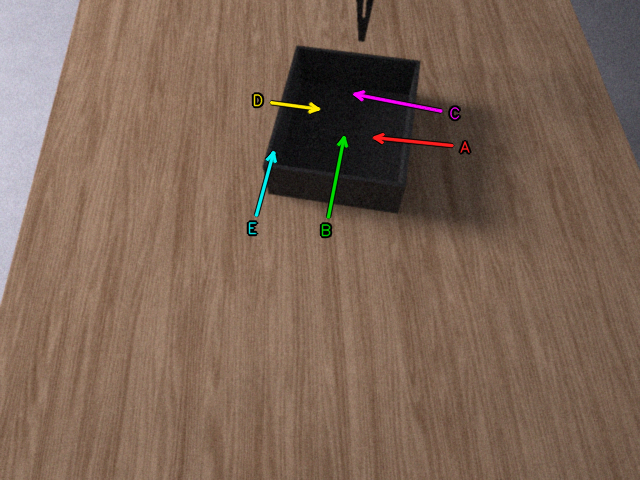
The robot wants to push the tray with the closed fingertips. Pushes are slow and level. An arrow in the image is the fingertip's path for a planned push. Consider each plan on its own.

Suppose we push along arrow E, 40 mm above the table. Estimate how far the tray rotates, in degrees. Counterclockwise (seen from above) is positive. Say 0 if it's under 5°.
-8

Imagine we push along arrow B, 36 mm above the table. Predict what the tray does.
It slides along with almost no turn.

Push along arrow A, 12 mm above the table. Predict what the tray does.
It slides along with almost no turn.
